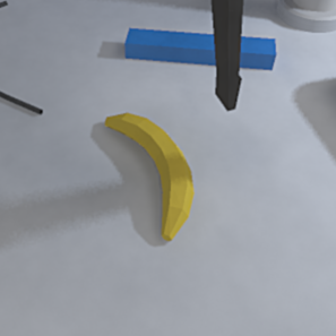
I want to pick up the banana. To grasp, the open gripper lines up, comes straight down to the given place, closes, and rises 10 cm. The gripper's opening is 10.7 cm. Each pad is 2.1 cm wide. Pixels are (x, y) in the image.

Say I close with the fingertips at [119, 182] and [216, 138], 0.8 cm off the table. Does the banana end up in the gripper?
Yes
